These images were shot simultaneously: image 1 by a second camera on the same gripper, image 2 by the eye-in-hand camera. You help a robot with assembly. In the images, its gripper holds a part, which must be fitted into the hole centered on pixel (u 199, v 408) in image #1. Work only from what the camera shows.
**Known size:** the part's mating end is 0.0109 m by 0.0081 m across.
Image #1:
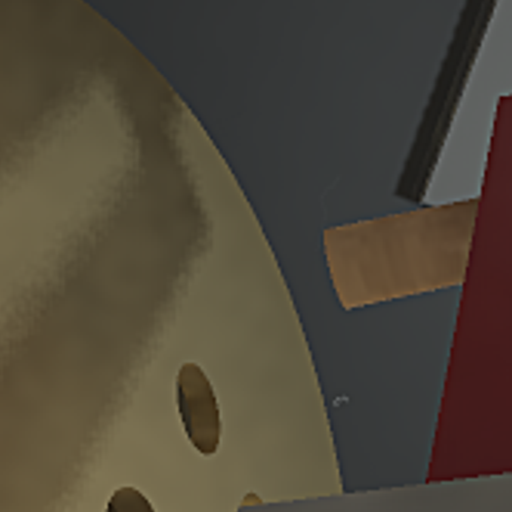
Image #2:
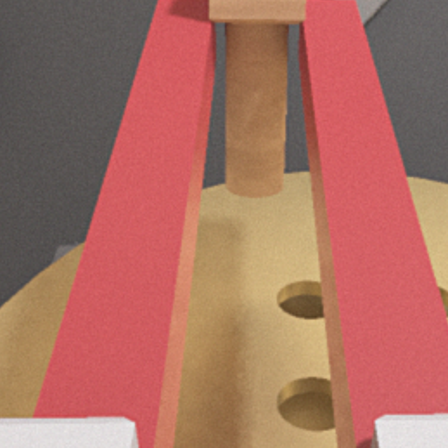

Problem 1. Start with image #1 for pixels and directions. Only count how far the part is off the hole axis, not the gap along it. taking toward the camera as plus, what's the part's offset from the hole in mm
-3.0 mm

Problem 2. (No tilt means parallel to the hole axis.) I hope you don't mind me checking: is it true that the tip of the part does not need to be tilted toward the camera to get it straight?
Yes

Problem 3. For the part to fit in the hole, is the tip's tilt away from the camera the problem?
No

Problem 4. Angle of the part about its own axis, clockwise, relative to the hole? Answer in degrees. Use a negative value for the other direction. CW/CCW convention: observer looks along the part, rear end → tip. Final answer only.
-1.4

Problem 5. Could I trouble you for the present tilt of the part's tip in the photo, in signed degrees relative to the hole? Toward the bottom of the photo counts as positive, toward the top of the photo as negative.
+2.7°

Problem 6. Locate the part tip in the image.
(336, 269)

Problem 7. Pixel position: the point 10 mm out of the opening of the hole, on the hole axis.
(279, 394)

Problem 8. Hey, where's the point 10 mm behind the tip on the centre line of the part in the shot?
(414, 252)

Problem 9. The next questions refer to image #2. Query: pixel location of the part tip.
(254, 186)

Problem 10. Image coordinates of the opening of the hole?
(309, 299)

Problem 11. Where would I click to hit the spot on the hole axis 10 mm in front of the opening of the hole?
(311, 258)

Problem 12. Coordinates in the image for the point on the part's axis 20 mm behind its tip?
(256, 87)

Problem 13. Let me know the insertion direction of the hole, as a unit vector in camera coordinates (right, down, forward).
[-0.02, 0.89, 0.46]

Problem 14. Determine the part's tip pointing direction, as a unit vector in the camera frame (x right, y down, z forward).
[-0.02, 0.93, 0.37]

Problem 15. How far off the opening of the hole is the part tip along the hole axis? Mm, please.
18.7 mm

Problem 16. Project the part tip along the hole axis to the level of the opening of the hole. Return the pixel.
(254, 261)

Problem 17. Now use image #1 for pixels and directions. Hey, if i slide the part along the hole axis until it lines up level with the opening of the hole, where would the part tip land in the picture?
(191, 294)
